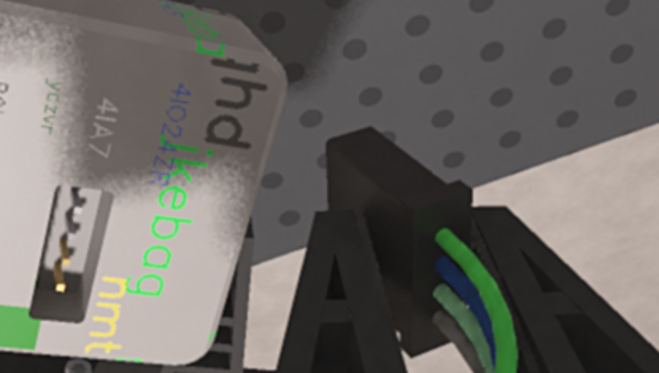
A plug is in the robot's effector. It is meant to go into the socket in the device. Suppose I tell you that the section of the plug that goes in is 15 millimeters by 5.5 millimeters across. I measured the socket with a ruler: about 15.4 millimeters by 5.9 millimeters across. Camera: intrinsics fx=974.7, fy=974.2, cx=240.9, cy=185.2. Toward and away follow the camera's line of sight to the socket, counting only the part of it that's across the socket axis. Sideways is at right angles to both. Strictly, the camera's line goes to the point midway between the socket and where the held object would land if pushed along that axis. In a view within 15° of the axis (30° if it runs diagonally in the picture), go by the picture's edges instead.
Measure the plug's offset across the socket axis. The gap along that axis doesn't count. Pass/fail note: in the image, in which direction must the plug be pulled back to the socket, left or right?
Left
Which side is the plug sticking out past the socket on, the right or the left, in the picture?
right
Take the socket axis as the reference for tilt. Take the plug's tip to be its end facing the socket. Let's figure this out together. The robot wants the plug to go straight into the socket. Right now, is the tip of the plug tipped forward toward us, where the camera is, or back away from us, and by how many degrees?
Forward toward us, 8 degrees.
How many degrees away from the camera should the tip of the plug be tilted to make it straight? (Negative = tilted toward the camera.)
8°
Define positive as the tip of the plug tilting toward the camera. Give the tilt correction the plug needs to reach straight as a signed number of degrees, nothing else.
-8
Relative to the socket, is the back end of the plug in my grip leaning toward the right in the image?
Yes
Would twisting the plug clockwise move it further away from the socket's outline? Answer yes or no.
No
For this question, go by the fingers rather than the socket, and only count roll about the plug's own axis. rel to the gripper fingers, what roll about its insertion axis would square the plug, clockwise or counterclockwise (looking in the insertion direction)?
clockwise
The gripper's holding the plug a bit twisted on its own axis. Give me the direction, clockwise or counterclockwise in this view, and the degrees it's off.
Counterclockwise, 5°
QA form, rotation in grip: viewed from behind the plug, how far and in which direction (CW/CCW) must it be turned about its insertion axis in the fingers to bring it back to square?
5° CW
